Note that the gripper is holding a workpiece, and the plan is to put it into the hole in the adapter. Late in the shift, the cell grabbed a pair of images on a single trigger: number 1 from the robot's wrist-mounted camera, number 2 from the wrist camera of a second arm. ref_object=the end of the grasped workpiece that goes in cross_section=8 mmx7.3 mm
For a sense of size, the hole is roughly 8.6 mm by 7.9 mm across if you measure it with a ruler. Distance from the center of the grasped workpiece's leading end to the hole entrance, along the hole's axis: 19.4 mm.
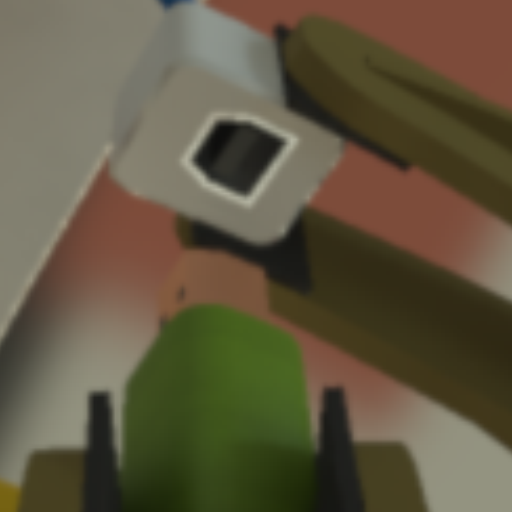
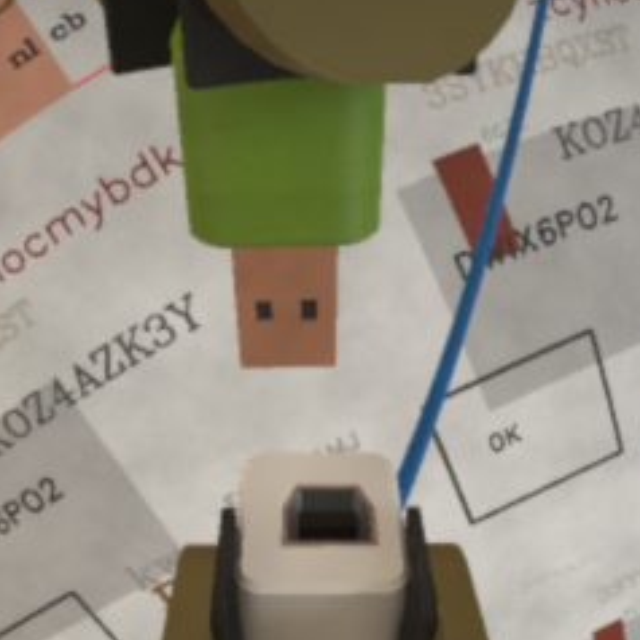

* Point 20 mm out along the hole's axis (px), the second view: [333, 351]
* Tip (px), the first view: [207, 284]
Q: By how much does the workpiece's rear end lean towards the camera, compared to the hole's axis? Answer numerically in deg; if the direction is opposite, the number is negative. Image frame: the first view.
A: 0
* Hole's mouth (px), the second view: [328, 514]
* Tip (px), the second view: [288, 347]
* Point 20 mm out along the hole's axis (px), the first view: [246, 266]
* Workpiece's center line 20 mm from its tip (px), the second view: [282, 126]
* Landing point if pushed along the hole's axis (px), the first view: [202, 175]
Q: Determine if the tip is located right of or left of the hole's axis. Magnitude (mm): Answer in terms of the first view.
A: Left, 3.7 mm
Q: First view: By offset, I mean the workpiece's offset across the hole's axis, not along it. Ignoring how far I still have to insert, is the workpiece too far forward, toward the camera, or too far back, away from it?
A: It's too far back.
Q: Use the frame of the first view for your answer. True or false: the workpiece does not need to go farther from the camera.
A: True
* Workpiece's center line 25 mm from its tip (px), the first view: [216, 489]
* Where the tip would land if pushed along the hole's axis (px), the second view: [292, 502]
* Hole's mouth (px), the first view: [235, 155]
